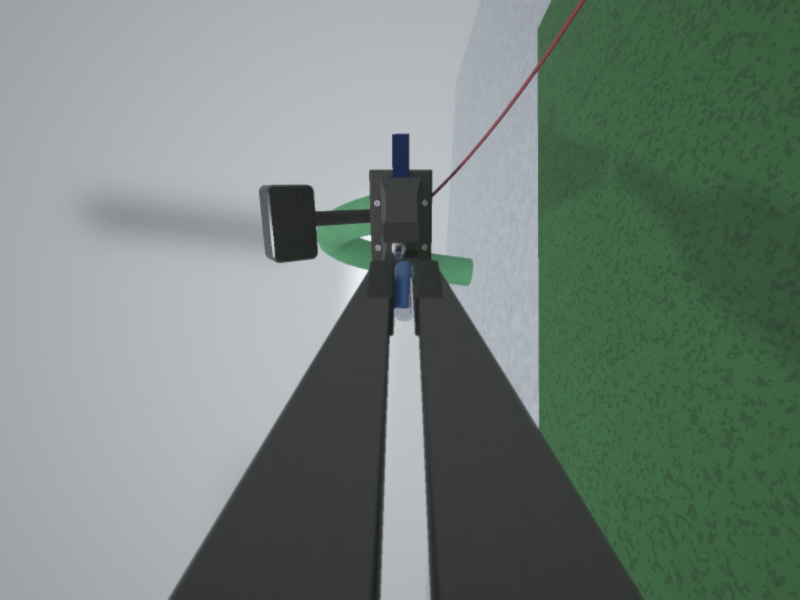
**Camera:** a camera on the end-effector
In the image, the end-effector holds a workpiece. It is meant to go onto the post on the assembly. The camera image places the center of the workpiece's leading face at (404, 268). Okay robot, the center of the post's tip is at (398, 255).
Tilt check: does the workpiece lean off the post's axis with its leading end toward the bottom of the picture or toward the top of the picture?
up

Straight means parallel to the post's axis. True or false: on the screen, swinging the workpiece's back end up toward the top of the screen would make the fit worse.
False

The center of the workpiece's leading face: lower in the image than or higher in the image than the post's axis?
lower

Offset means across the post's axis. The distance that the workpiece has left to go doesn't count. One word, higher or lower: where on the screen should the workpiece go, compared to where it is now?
higher

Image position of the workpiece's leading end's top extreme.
(404, 260)

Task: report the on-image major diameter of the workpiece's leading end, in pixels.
18

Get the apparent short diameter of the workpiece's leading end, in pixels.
16

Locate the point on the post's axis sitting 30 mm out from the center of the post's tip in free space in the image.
(398, 268)

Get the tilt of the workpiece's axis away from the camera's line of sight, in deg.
30

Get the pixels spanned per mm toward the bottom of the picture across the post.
2.2

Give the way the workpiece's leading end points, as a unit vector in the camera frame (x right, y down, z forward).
[0.00, -0.56, 0.83]

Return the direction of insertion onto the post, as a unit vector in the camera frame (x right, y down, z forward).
[-0.01, -0.27, 0.96]

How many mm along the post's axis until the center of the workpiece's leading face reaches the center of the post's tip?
Hard to tell when looking along the axis: probably 7 to 27 mm. A look from the side would help.

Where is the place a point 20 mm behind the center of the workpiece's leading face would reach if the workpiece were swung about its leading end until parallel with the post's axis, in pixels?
(404, 279)

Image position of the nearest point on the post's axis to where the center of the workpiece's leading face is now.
(398, 262)

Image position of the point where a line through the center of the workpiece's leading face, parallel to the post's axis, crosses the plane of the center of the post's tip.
(403, 261)
